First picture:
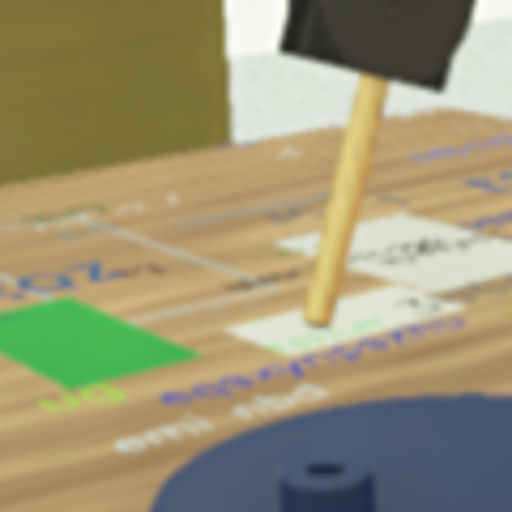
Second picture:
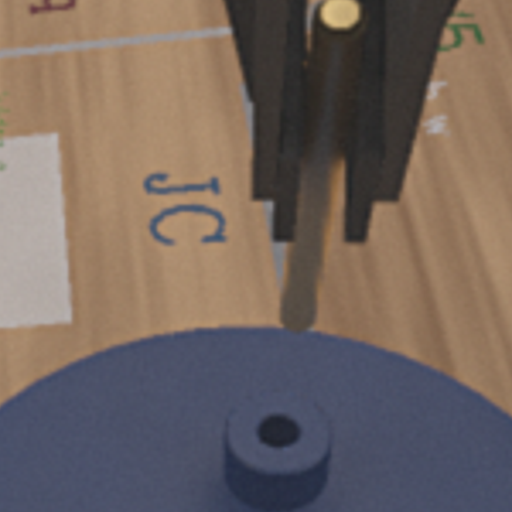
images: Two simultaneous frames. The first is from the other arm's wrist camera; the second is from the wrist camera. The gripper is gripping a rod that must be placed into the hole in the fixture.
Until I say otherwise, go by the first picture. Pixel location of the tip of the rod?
(315, 326)
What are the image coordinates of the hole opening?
(325, 468)
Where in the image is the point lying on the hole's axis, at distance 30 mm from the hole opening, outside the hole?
(316, 264)
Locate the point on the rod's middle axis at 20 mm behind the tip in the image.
(349, 185)
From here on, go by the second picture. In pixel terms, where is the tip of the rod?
(297, 317)
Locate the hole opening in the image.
(278, 430)
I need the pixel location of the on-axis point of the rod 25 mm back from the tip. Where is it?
(312, 211)
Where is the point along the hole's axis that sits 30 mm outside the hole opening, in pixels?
(291, 260)
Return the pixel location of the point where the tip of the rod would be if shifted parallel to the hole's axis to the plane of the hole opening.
(287, 430)
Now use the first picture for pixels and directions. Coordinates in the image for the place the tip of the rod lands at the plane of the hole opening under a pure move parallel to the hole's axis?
(322, 465)
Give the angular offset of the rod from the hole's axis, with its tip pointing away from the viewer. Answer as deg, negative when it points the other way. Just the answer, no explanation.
-9
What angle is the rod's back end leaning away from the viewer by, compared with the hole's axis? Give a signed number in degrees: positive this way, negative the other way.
9
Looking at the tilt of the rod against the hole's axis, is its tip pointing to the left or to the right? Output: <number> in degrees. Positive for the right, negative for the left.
-16
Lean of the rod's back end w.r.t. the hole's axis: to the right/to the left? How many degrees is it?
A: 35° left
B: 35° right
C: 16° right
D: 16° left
C
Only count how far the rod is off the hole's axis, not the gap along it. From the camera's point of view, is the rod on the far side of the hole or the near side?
The far side
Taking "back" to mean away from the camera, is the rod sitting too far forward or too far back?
too far back
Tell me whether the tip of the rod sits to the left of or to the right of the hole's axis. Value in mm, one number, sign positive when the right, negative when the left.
-0.5
